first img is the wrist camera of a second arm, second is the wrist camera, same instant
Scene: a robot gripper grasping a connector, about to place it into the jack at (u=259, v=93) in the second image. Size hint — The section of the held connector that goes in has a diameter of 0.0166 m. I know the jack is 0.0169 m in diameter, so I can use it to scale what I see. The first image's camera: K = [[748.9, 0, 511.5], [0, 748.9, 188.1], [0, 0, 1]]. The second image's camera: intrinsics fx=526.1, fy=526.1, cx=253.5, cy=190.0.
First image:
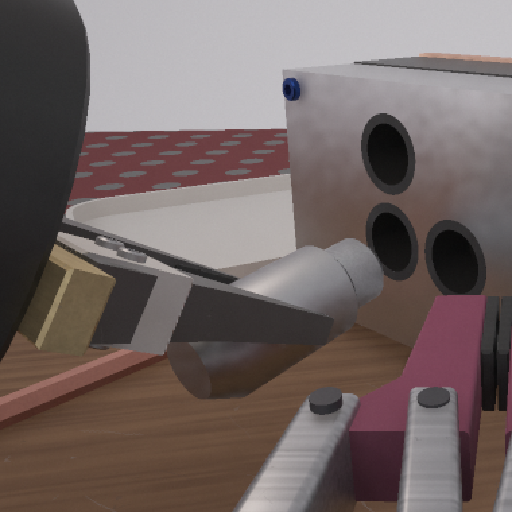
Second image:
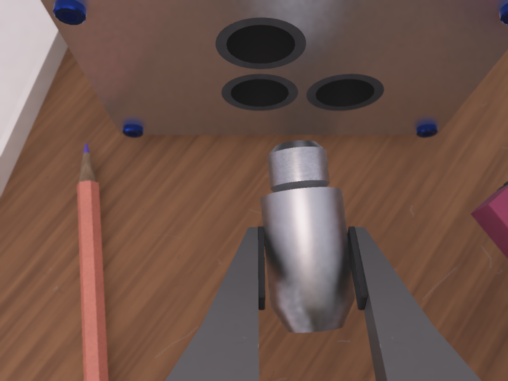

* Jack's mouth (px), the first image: [391, 241]
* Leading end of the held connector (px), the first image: [366, 264]
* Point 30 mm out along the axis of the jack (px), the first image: [297, 271]
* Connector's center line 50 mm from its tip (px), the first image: [188, 367]
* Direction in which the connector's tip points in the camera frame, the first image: [0.58, -0.34, 0.74]
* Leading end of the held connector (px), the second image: [295, 145]
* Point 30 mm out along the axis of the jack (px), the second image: [260, 192]
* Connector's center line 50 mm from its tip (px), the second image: [315, 328]
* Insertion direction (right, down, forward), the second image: [0.00, -0.95, 0.30]
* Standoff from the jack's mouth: 17 mm
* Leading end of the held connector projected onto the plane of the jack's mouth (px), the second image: [294, 92]
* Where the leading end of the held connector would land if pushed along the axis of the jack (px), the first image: [415, 248]
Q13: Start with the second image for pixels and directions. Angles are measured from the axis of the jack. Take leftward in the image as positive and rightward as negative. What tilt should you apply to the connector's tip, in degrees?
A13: -5°
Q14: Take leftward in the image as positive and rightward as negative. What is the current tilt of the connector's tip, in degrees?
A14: 5°
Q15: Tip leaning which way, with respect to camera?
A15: Toward the camera.
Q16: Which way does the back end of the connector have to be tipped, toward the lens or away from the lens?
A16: Toward the lens
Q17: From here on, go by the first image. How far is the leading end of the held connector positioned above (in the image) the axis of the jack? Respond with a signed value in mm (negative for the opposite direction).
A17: -4
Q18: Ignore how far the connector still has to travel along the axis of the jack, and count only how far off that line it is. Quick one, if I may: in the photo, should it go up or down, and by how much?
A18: Up, 4 mm
